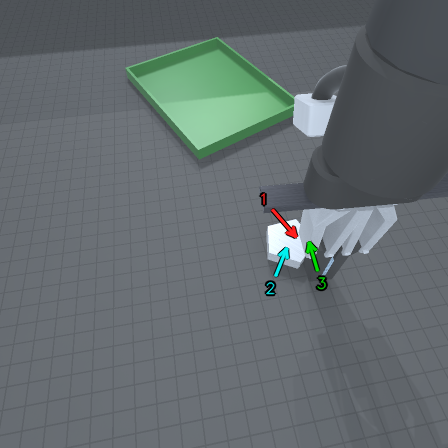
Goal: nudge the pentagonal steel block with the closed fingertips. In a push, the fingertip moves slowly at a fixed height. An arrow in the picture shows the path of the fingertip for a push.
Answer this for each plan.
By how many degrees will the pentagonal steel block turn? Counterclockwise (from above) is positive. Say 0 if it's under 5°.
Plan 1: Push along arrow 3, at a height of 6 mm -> 31
